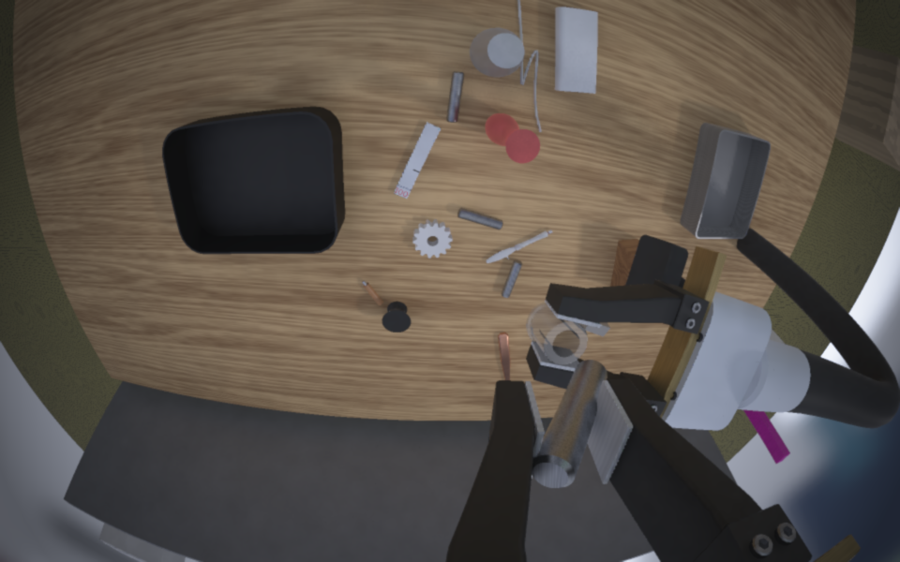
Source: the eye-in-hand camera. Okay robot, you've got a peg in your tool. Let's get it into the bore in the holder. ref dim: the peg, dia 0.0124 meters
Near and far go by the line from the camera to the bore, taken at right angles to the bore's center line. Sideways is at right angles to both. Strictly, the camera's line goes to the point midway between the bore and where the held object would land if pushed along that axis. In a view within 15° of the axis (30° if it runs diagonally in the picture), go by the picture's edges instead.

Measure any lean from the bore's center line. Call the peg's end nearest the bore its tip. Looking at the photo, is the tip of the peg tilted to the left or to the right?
To the right.
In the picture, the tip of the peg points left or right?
right
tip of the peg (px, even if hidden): (591, 372)
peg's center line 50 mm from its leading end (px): (554, 466)
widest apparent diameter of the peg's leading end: 25 px
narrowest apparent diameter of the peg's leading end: 22 px
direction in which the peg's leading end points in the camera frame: [0.49, -0.29, 0.82]
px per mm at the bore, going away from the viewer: 1.9
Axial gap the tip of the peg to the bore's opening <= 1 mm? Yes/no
no
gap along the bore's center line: 28.0 mm
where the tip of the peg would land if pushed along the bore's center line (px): (566, 343)
